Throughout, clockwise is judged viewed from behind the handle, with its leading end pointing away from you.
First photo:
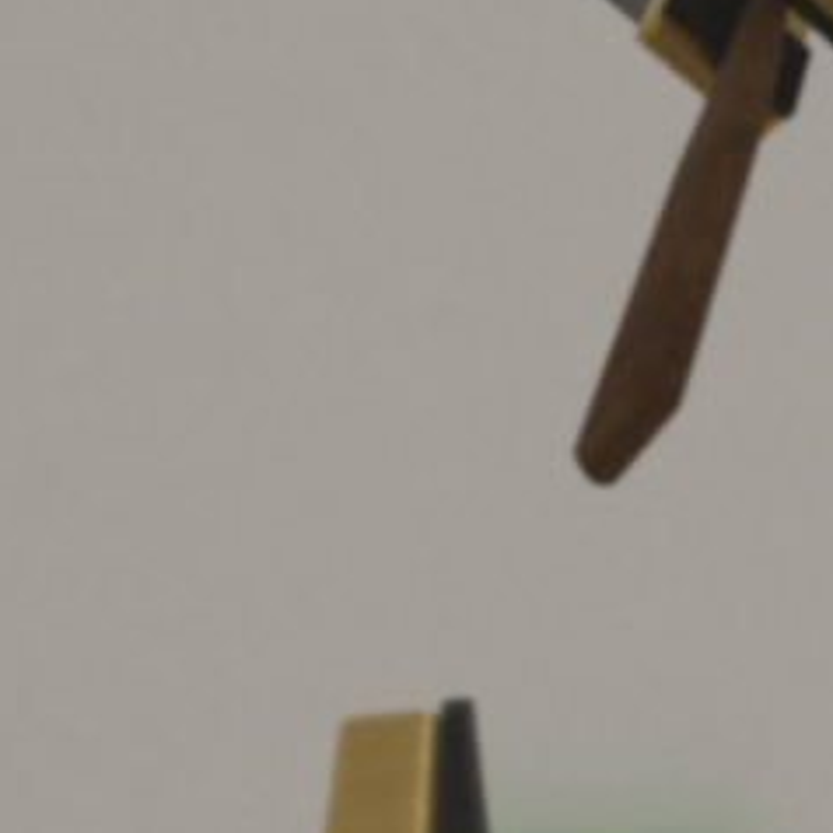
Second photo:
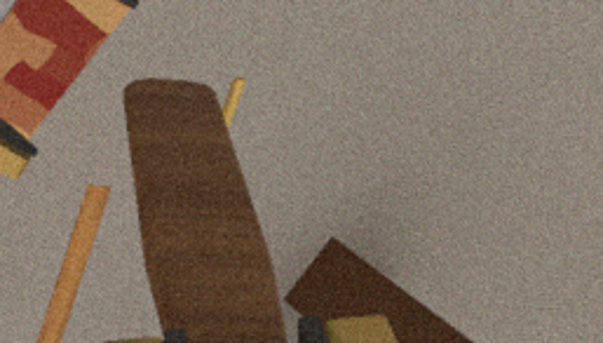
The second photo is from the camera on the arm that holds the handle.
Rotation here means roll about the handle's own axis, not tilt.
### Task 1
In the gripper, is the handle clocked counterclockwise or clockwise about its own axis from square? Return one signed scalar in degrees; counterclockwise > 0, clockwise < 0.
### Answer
-9
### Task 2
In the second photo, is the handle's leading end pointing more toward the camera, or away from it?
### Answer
Away
